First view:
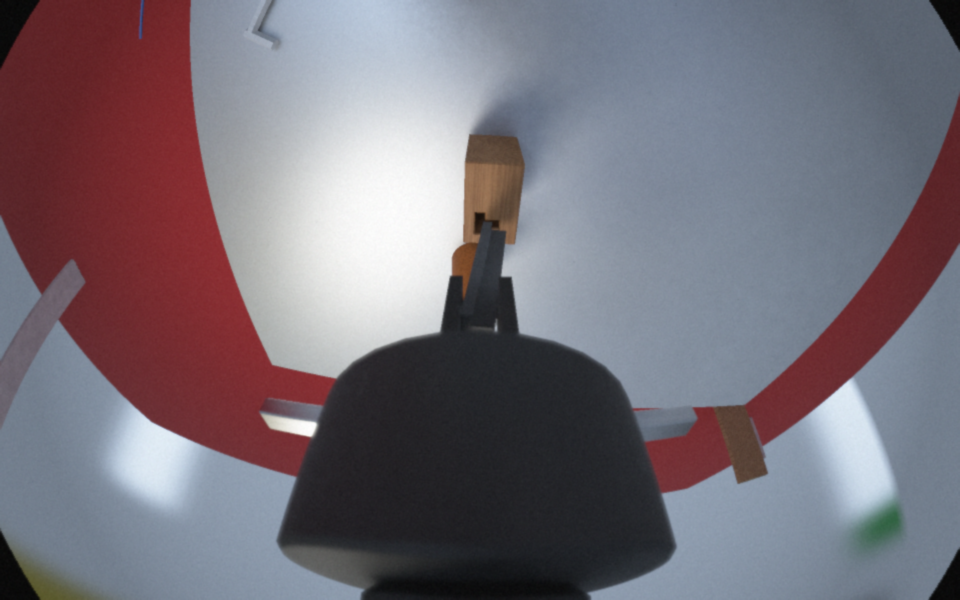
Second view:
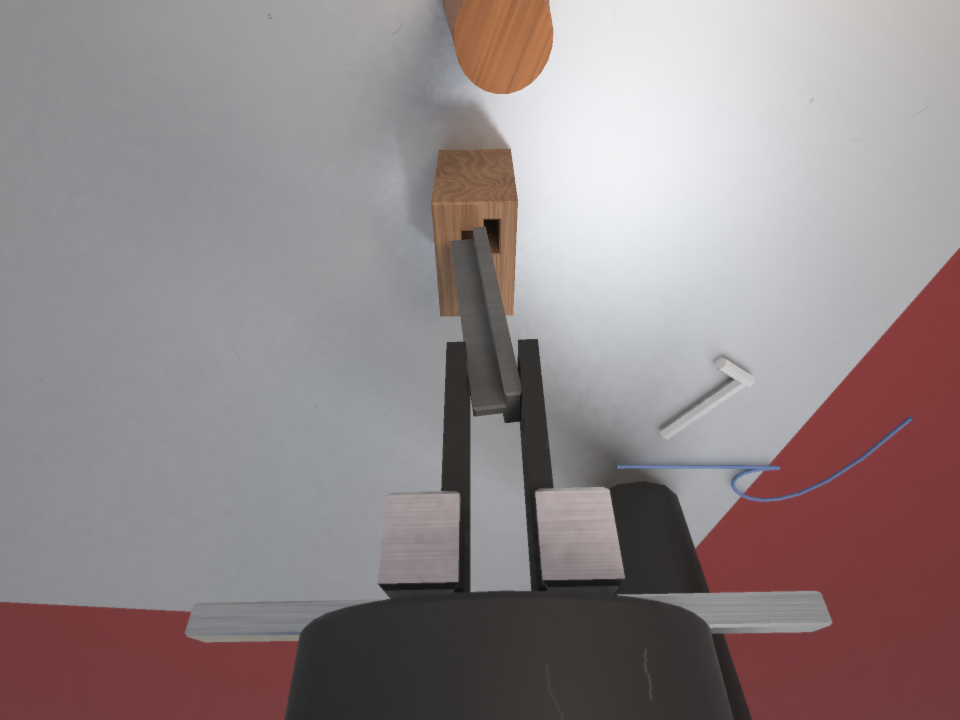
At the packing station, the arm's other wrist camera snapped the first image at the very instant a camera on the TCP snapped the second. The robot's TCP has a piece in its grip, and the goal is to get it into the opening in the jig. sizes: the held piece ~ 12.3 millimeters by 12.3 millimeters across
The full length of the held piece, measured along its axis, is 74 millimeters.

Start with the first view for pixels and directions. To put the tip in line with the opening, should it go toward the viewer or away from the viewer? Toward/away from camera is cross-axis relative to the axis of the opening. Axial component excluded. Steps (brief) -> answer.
The first view: tip at (494, 232), opening at (487, 224)
The second view: tip at (468, 242), opening at (480, 237)
Let g be the gap along the axis, d the offset away from the first view's camera, and s the offset to the right in the first view
s ≈ 4.1 mm
In the first view it looks 4.4 mm out along the axis: 0.52 g + 0.85 d - 0.02 s = 4.4
In the second view it looks 1.6 mm out along the axis: 0.48 g - 0.87 d + 0.07 s = 1.6
Solving: g = 5.8 mm, d = 1.7 mm
Answer: Toward

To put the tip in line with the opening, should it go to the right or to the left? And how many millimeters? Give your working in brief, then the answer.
Tip at (494, 232), opening at (487, 224)
Gap along the axis ≈ 5.8 mm
Pushed straight in, it lands at (494, 226)
Its miss has a component of 7.4 px to the right
Scale that way ≈ 1.82 px/mm
Offset = 7.4 / 1.82 = 4.1 mm
Answer: Left, 4.1 mm

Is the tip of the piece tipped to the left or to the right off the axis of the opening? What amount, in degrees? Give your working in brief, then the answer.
Tip at (494, 232)
50 mm back along its center line: (484, 288)
If it were straight, that would be at (497, 296)
The difference has a component of 12.2 px to the left
At about 2.4 px/mm, that's 12.2 / 2.4 = 5.1 mm
Its back end leans asin(5.1 / 50) = 6° that way, so its tip points to the right
Answer: Right, 6°

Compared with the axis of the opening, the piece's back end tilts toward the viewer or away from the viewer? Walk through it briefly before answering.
If it were straight, the piece would be seen about 33° from end-on
It's seen about 28° from end-on
Its back end leans 33 - 28 = 5° toward the viewer, so its tip points away from the viewer
Answer: Toward
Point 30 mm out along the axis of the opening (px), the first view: (487, 256)
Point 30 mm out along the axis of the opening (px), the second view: (480, 284)
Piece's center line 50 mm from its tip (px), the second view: (485, 343)
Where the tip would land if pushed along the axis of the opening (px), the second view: (468, 234)

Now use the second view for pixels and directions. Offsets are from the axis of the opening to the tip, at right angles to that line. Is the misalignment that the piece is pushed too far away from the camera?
No

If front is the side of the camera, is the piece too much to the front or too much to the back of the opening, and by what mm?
Too much to the front, 1.3 mm.
